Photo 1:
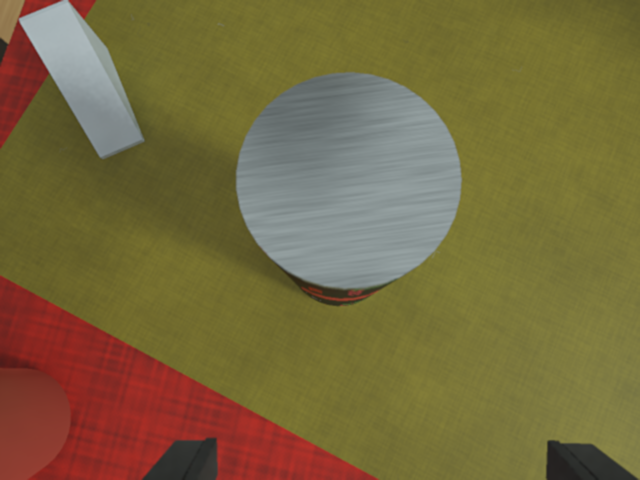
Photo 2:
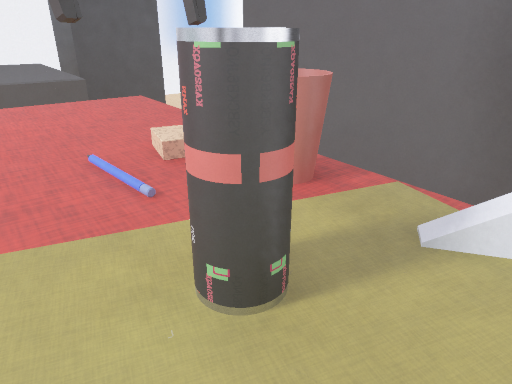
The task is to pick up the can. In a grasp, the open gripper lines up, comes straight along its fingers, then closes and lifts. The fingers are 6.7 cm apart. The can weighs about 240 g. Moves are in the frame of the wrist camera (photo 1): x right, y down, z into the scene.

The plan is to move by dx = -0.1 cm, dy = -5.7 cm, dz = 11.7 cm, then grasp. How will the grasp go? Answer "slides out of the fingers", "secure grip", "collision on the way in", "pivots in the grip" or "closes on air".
secure grip

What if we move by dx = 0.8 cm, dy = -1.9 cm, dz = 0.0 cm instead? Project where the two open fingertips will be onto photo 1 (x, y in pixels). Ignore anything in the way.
(258, 363) and (586, 365)

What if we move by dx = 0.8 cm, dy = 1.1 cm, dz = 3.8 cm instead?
(275, 431) and (508, 433)

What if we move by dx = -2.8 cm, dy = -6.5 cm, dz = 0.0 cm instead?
(83, 141) and (408, 138)

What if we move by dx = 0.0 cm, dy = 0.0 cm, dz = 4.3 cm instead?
(250, 387) and (473, 388)

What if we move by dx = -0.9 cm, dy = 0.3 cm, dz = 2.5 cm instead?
(205, 419) and (461, 421)

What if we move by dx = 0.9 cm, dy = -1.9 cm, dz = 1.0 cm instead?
(267, 350) and (562, 351)
